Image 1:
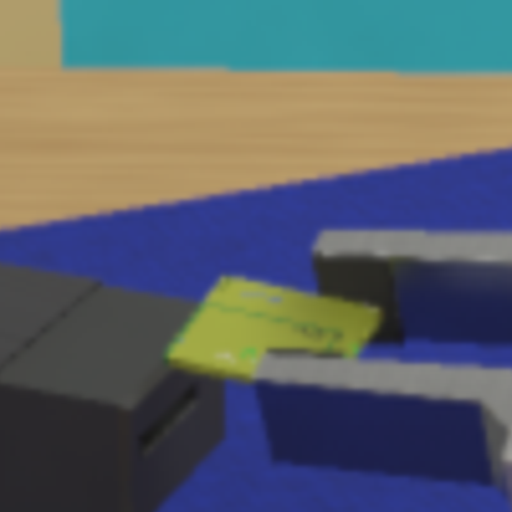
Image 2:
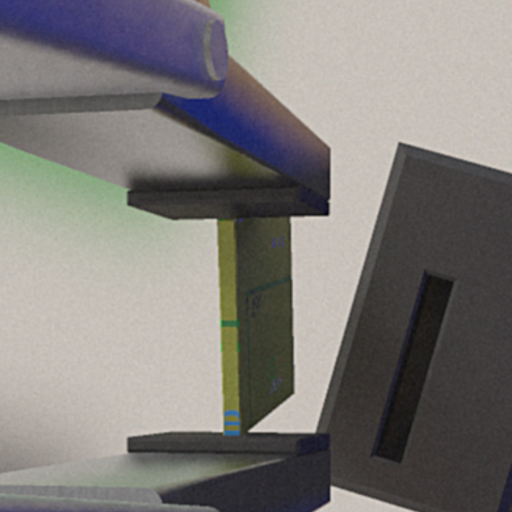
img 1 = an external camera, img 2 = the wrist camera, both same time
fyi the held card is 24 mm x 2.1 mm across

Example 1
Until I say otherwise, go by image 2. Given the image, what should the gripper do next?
Swing the held card's back end 5° up in the image, pivoting on its leading end. Twist it 16° clockwise, as seen from its back end. Move the held card 17.0 mm right and 8.8 mm down in the image. Then push it straight in.
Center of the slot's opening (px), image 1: (169, 418)
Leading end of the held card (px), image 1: (193, 319)
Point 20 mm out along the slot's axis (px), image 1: (271, 437)
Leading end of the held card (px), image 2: (285, 304)
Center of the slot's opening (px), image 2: (413, 369)
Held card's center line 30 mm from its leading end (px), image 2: (233, 327)
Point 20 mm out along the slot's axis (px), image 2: (401, 377)
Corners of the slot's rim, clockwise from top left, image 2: (427, 273), (454, 281), (400, 464), (374, 456)
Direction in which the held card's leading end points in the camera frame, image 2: [0.14, -0.14, 0.98]
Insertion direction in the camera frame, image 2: [0.12, -0.05, 0.99]
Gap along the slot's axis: 3.3 mm
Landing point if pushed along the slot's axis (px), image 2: (289, 304)
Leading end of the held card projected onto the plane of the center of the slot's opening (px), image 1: (176, 316)
